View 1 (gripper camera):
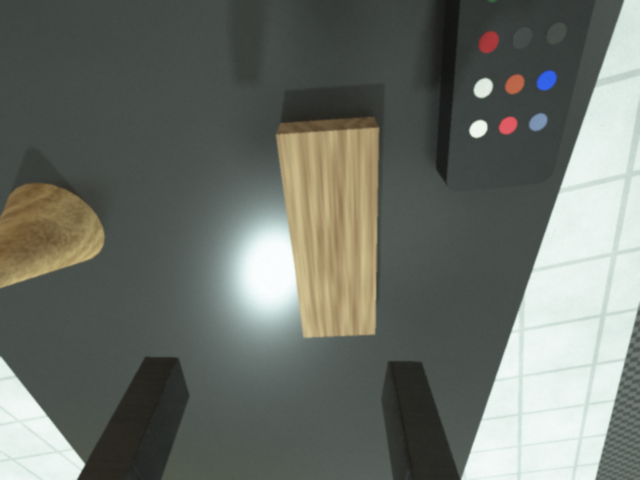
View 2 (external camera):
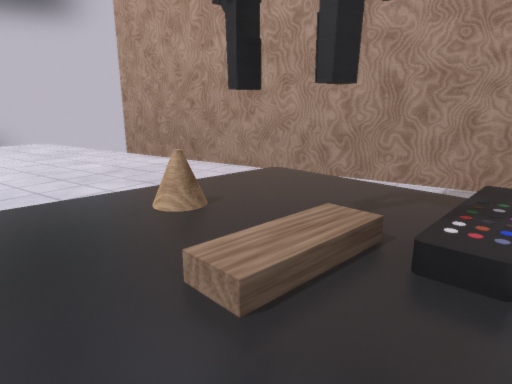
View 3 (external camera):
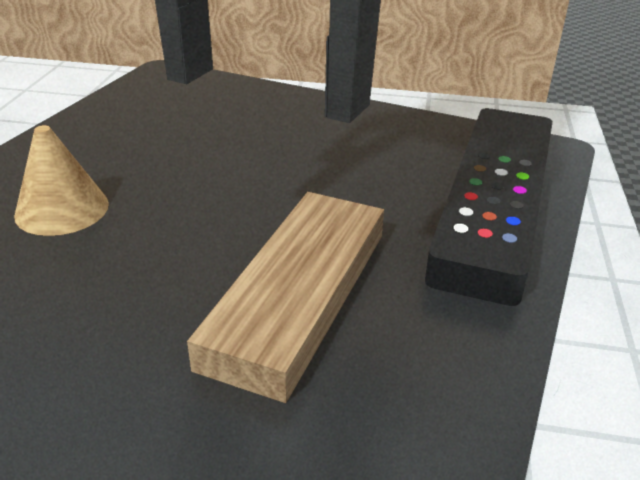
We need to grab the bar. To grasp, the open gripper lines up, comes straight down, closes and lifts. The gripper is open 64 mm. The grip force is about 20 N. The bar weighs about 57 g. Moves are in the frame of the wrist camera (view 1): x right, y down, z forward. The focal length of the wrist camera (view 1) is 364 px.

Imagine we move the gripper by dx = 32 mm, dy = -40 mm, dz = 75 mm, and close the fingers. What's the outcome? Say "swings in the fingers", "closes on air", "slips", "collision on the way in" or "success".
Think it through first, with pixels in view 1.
Open fingertips: [299, 247] and [420, 249]
Their height above the table: 13 mm
Way in: a finger hits the bar at [298, 266].
Answer: collision on the way in
